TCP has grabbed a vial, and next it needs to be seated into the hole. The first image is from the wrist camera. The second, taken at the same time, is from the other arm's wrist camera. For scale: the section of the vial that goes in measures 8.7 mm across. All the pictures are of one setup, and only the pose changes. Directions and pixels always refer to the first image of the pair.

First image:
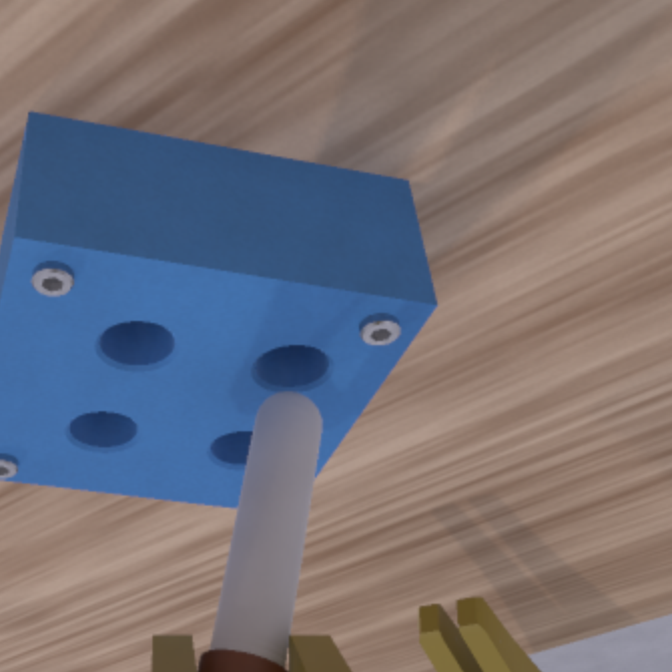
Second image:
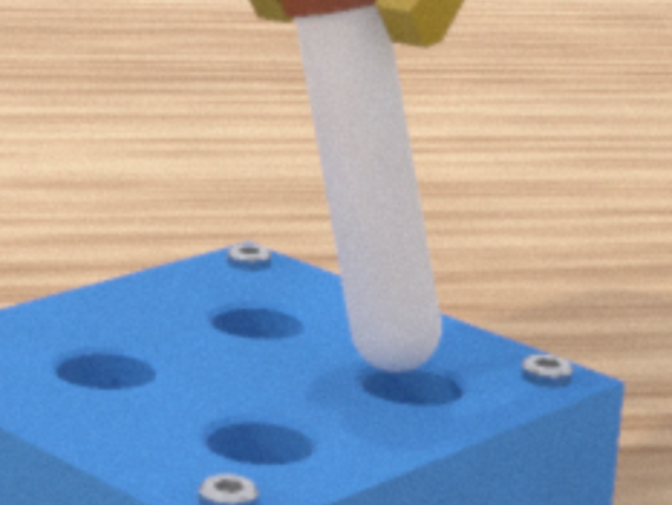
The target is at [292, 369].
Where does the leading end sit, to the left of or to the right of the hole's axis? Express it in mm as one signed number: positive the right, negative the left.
0
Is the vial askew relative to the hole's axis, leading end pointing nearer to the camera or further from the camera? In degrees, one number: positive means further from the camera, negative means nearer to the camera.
-1
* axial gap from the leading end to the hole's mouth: 2 mm

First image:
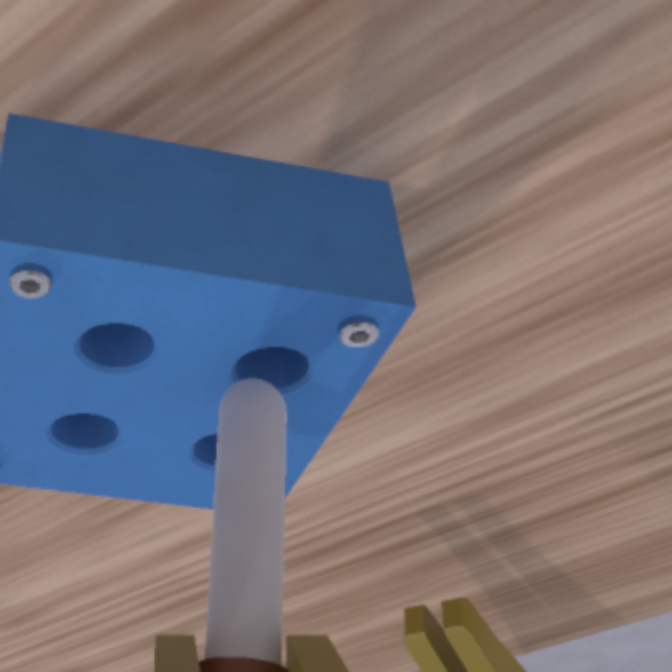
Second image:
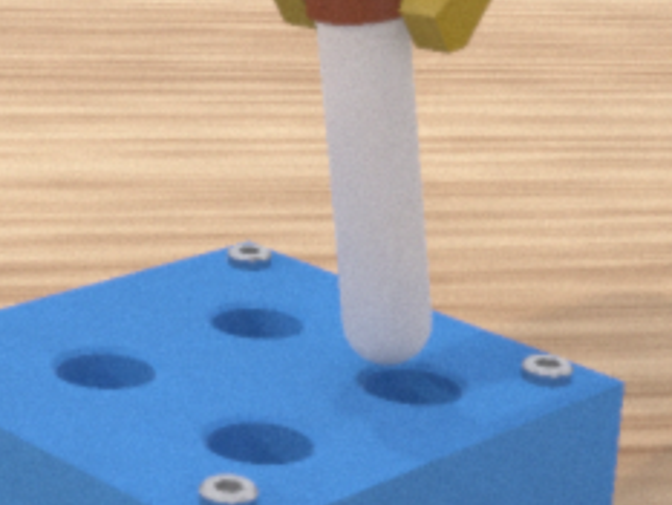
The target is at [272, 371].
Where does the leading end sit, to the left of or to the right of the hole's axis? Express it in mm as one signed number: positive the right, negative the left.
-3
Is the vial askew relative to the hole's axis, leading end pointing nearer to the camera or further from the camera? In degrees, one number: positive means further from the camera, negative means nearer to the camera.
-7
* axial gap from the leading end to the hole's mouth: 2 mm

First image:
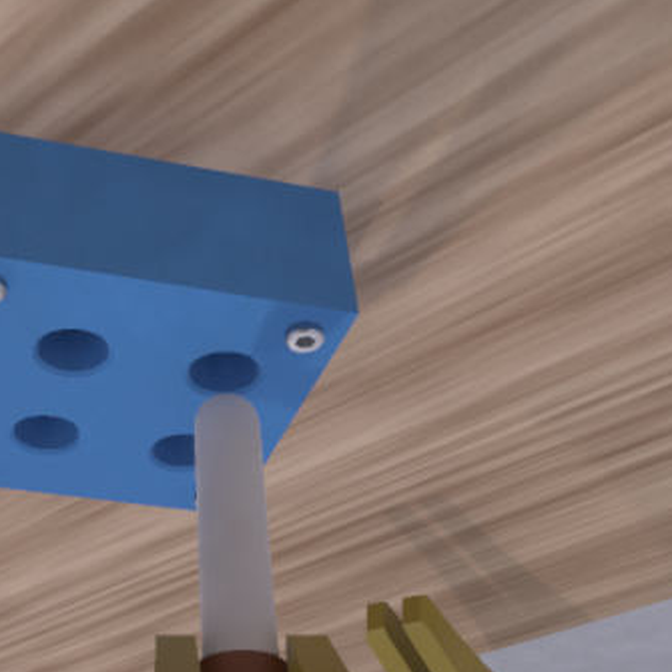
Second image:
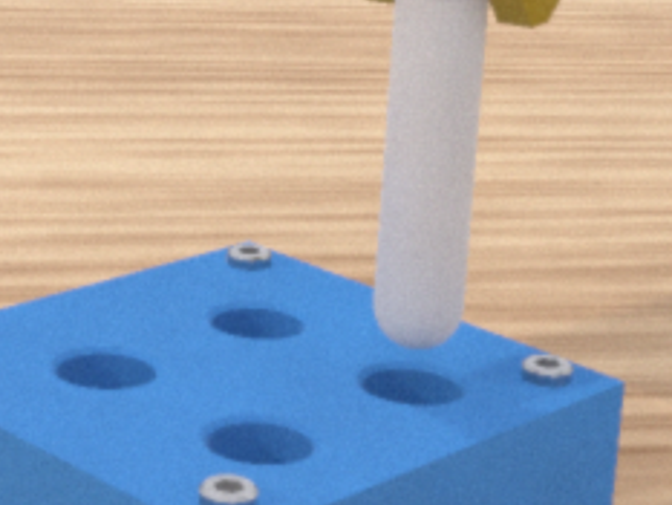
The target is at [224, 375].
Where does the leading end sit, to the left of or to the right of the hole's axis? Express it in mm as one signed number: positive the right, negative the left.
0
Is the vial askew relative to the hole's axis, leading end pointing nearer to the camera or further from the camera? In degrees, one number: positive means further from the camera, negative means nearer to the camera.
0
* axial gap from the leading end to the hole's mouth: 4 mm

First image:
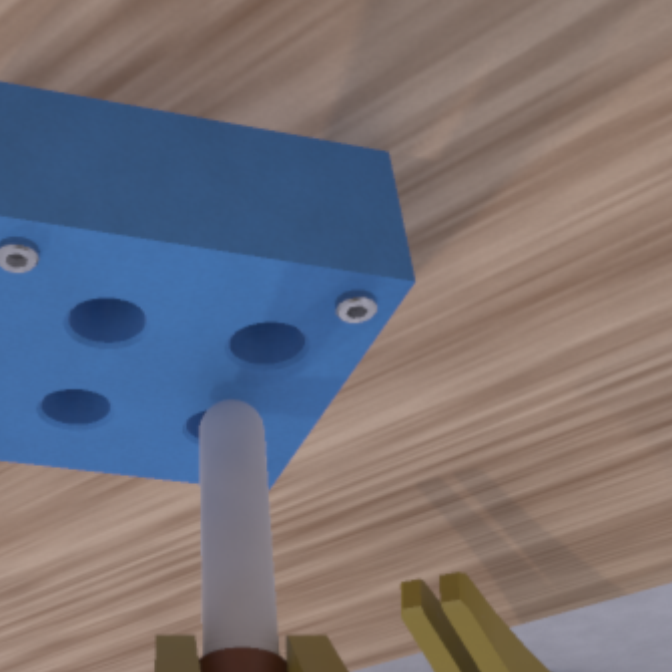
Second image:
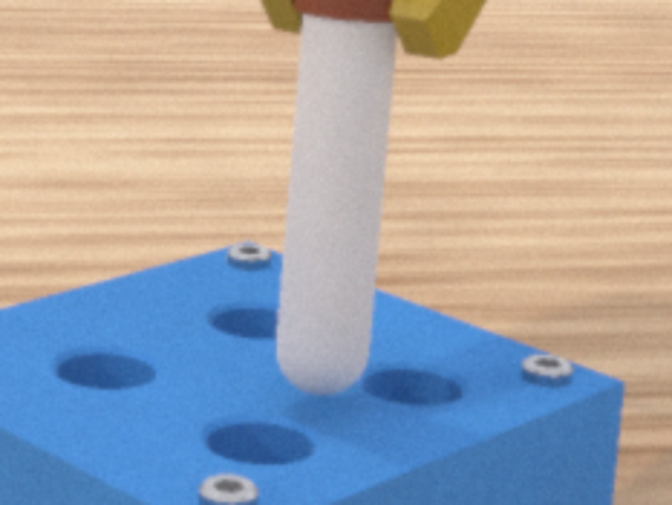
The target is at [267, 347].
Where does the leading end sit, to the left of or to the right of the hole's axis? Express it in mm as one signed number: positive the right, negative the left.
-5
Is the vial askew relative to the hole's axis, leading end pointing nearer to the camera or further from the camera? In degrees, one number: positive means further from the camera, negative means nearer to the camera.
5
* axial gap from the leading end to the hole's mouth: 2 mm

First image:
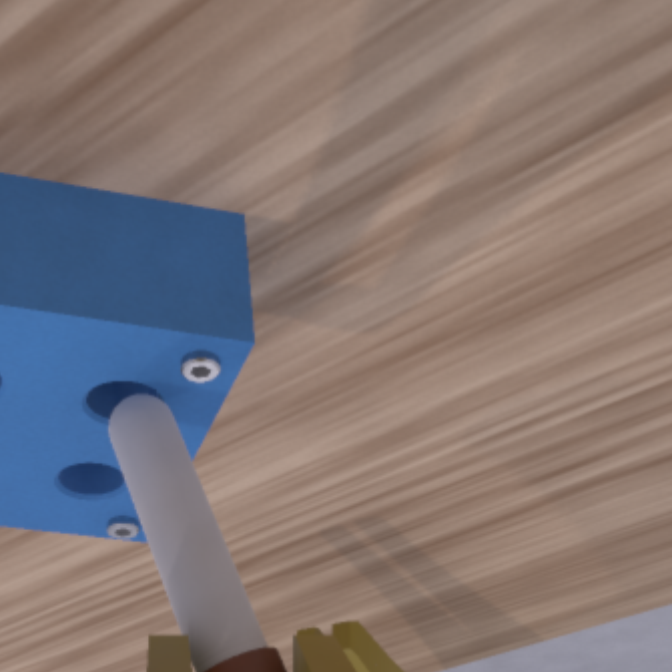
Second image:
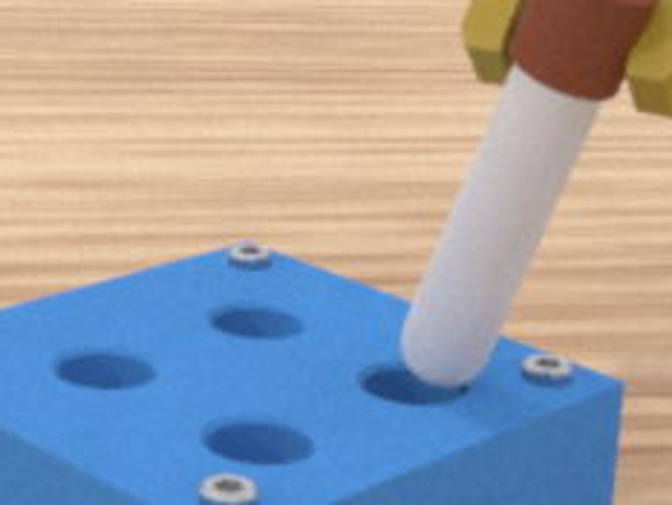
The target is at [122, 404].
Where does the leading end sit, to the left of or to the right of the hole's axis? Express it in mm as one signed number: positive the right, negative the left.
1
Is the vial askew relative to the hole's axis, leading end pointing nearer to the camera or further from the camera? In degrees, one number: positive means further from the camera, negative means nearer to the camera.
-5
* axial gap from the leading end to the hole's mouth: 0 mm
